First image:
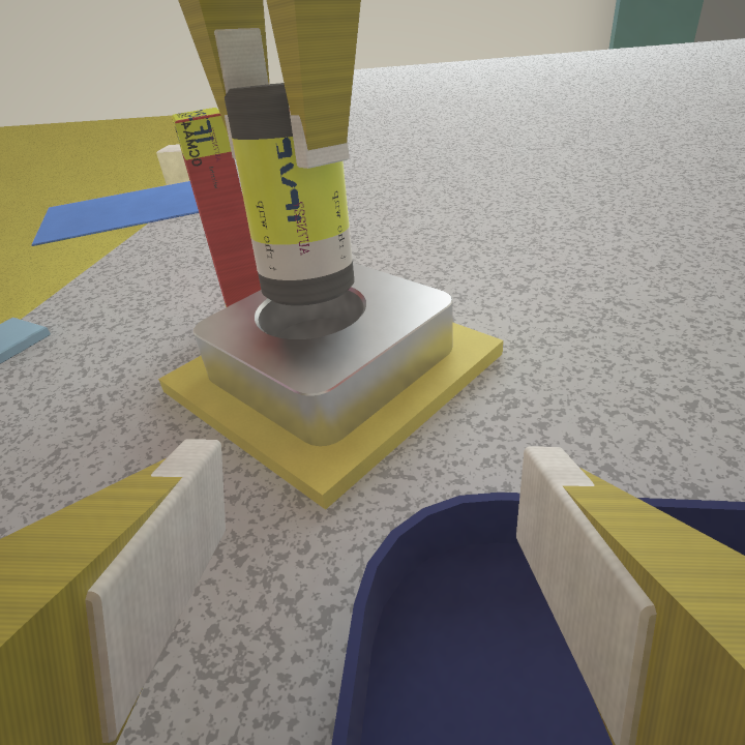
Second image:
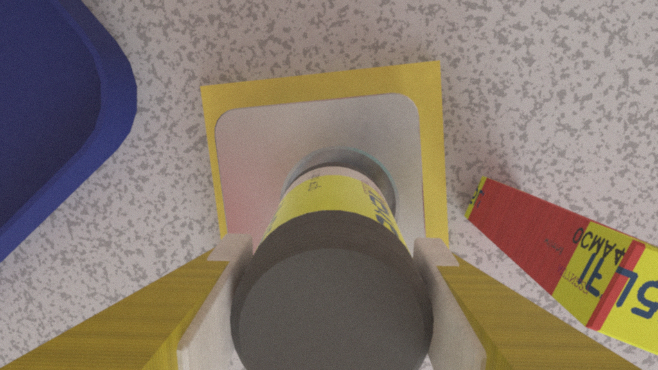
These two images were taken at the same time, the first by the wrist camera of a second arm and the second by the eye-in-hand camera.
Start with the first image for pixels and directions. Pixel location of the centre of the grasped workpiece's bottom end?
(308, 289)
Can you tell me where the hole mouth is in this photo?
(310, 308)
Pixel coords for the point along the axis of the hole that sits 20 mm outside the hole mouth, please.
(301, 258)
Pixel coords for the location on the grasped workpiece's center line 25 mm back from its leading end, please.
(298, 220)
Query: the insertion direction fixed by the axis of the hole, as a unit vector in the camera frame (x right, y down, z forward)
[0.09, 0.80, 0.59]
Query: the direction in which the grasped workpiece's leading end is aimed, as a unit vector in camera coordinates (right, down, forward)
[0.08, 0.86, 0.50]
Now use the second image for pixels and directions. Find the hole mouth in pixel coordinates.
(338, 206)
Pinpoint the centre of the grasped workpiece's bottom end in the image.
(333, 211)
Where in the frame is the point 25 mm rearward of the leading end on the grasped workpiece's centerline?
(333, 239)
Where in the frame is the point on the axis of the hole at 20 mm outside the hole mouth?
(334, 220)
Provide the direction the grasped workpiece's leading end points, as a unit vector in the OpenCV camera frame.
[0.02, -0.23, 0.97]
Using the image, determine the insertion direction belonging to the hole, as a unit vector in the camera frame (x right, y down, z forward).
[0.09, -0.15, 0.98]
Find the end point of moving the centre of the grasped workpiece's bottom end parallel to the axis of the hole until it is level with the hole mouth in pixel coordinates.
(335, 206)
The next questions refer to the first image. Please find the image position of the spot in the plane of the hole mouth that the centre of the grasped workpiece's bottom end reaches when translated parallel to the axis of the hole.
(312, 309)
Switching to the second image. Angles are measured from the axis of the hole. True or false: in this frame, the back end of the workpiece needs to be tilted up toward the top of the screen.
True
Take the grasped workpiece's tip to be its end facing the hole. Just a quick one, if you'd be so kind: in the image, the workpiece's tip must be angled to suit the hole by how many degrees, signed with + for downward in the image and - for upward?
+5°
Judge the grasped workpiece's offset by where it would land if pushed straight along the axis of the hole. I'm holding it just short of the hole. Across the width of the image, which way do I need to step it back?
To the right.
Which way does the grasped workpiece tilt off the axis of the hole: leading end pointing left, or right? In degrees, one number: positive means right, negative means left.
-4
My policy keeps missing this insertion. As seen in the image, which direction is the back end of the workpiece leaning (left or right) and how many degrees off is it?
Right, 4 degrees
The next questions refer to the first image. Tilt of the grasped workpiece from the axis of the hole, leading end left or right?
left
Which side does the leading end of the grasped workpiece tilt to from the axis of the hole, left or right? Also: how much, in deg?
2 degrees left
